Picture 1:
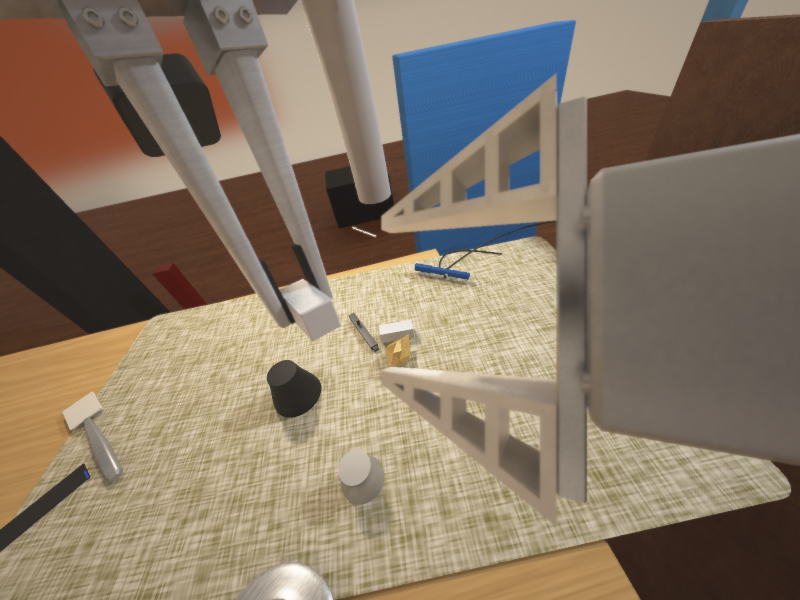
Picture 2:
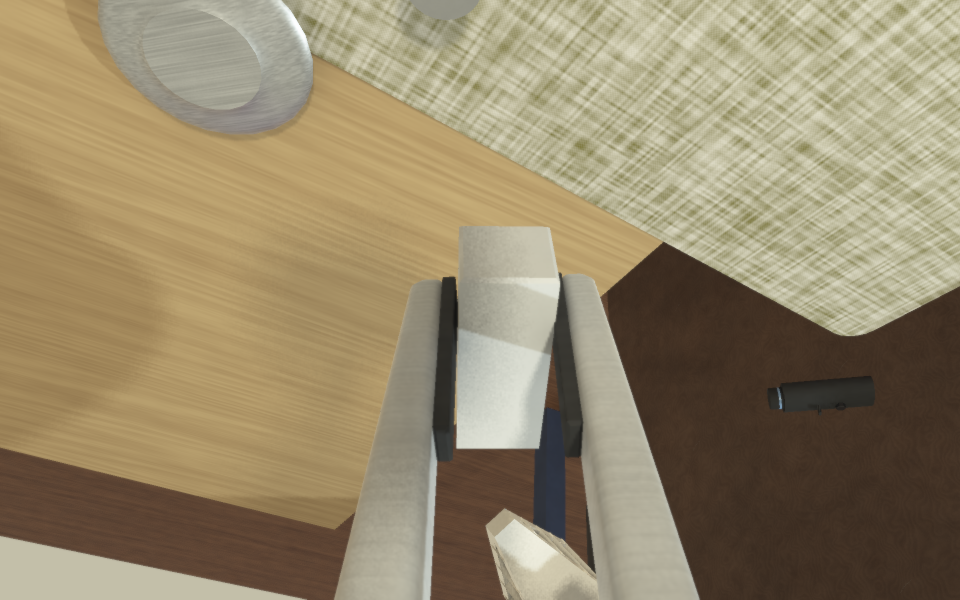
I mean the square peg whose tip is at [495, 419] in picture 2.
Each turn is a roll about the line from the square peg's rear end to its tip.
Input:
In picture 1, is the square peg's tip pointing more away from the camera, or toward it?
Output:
toward
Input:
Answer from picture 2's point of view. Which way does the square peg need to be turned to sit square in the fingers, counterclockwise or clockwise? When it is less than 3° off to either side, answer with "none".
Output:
none
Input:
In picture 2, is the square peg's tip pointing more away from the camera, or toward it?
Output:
away
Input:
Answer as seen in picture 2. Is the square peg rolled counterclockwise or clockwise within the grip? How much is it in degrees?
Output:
1.7° counterclockwise
